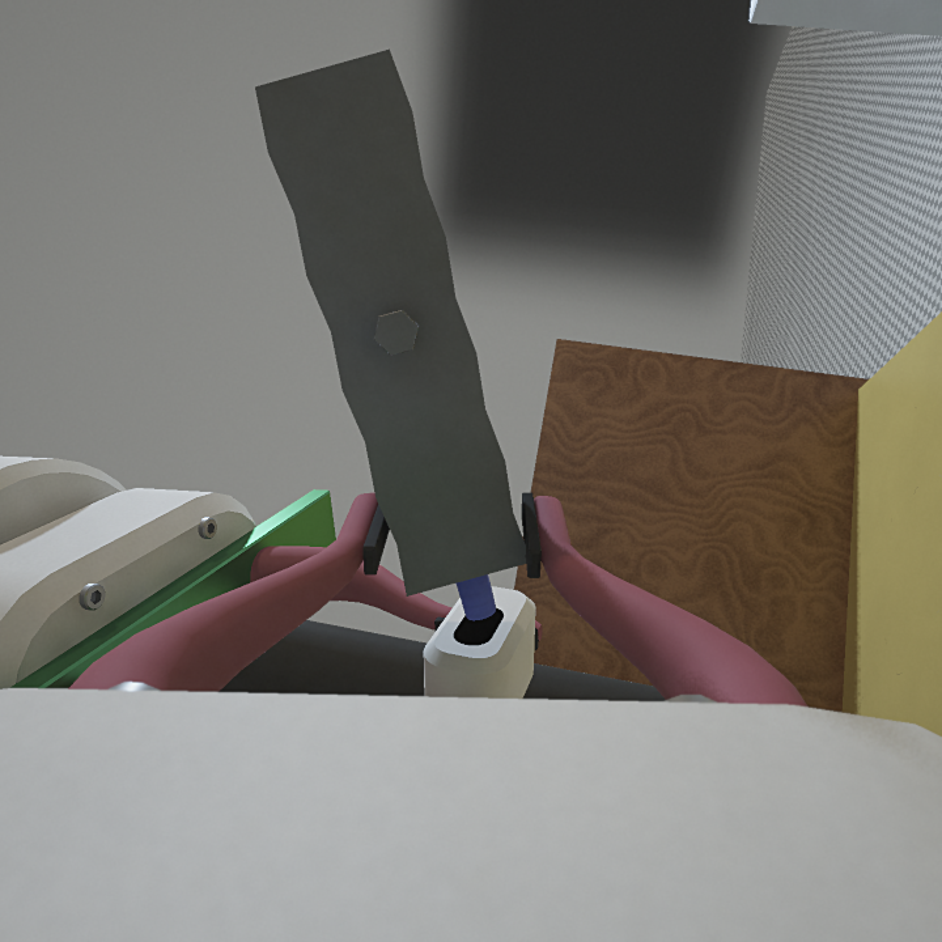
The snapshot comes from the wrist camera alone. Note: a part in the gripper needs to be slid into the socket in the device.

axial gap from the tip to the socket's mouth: 7.7 mm
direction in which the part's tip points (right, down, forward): [0.26, 0.94, 0.23]
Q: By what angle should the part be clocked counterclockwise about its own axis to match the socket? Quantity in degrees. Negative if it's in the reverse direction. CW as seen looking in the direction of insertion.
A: -22.6
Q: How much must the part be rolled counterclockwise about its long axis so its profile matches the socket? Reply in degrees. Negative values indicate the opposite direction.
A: -22.6
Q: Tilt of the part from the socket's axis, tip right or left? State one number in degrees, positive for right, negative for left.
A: 15.3
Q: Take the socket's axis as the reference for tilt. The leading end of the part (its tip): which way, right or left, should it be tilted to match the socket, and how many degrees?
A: Left, 15.3°
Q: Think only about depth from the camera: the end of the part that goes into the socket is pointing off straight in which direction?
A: Toward the camera
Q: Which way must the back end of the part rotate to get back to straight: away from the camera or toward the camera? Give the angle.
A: Toward the camera, 5.1°
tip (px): [479, 604]
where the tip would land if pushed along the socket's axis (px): [479, 644]
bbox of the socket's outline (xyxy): [453, 605, 503, 645]
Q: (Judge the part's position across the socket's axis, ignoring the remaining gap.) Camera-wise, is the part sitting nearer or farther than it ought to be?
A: nearer
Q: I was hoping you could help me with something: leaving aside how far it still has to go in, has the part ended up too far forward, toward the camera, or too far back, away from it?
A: forward
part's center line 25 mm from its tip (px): [439, 462]
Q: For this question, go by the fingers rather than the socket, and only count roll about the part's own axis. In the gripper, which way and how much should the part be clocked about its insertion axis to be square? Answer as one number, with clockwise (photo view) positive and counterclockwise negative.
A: 4.5°
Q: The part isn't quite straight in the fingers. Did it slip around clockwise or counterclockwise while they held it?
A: It slipped around counterclockwise, 4.5 degrees.
